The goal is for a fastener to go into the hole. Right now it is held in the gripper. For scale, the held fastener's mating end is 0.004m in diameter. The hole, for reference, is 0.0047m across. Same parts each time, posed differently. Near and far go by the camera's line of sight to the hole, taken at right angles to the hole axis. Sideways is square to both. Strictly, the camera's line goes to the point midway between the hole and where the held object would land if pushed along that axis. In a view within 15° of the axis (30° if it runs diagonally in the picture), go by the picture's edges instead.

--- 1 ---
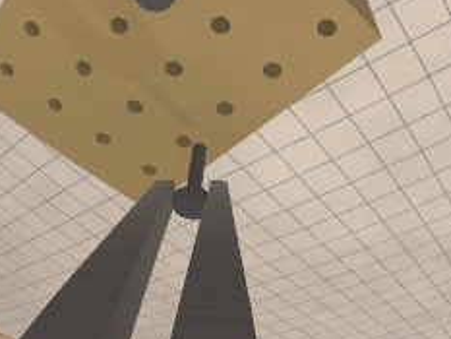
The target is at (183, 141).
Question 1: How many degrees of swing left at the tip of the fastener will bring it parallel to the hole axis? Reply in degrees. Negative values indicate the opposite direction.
-2
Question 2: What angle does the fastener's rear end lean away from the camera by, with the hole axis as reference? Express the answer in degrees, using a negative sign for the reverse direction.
-1
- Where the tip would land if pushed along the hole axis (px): (202, 135)

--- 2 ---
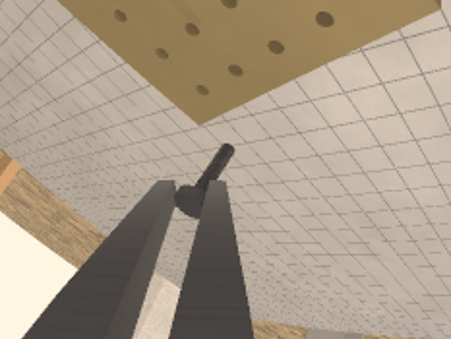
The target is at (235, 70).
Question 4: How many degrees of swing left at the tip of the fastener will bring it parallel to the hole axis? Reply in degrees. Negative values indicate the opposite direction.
+6
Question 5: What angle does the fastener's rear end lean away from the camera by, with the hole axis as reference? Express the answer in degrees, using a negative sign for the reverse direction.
-5
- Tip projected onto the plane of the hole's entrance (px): (258, 90)

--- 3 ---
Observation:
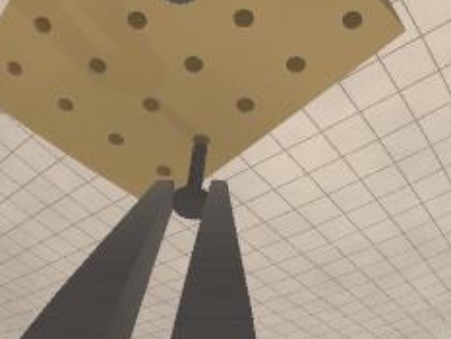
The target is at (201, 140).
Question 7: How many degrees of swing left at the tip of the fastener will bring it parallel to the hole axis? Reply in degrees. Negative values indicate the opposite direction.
0
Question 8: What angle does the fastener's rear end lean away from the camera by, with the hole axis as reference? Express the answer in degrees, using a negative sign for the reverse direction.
0
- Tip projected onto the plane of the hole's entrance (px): (201, 140)

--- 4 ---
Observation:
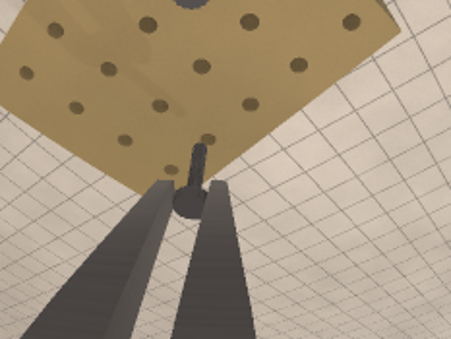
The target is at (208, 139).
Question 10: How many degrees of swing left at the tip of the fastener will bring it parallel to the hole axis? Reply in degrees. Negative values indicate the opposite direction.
+2
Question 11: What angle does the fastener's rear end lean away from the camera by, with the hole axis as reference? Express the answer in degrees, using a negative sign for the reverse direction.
+1
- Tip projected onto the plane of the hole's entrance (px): (202, 130)

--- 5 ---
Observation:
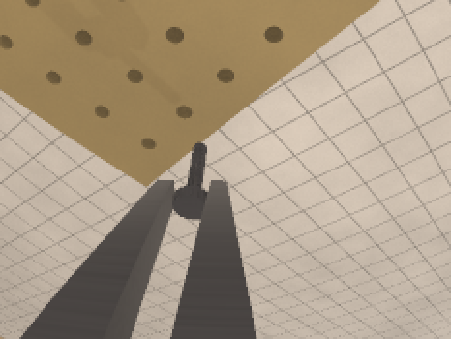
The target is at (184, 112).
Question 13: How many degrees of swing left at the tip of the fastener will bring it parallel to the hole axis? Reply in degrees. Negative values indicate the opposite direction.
0
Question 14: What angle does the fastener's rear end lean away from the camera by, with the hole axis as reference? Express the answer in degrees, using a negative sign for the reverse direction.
0
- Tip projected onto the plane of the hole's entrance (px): (203, 123)
